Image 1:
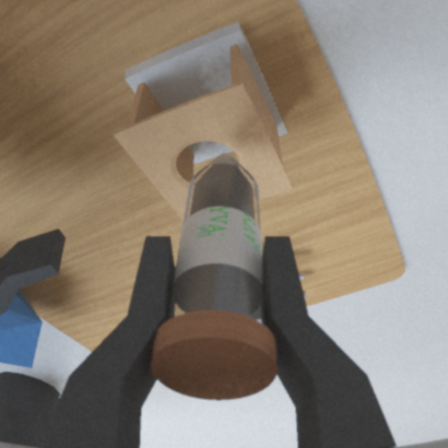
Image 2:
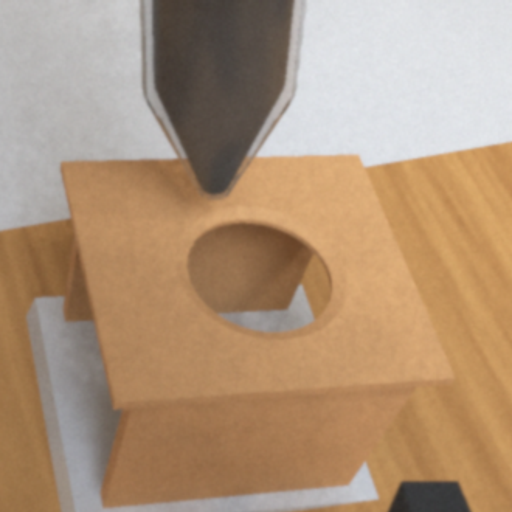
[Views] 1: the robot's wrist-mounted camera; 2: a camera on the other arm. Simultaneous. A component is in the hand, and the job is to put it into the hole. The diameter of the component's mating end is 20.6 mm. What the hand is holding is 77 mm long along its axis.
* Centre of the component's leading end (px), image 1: [225, 159]
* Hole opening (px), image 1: [207, 166]
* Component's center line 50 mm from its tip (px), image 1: [219, 272]
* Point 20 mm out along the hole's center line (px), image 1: [206, 209]
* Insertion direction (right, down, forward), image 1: [-0.02, -0.79, 0.61]
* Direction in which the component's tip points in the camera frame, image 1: [0.02, -0.66, 0.75]
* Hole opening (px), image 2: [261, 270]
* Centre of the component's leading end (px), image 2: [214, 188]
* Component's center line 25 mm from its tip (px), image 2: [220, 40]
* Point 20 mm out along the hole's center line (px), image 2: [301, 169]
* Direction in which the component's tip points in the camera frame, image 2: [0.07, 0.53, 0.85]
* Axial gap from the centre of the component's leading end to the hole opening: 7 mm
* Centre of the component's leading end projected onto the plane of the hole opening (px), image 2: [203, 223]
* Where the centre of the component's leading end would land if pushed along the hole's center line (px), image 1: [225, 144]
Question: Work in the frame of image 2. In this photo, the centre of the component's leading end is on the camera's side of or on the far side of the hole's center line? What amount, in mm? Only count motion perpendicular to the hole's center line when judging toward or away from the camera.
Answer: Far side, 5 mm
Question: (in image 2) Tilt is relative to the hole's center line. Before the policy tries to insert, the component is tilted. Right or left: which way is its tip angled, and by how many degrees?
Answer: Right, 11 degrees
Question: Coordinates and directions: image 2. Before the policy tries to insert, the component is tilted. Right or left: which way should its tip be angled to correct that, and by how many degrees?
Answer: Left, 11 degrees
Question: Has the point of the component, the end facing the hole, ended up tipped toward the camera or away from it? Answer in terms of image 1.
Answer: Away from it
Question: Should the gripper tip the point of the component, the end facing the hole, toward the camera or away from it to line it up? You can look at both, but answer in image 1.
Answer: Toward the camera
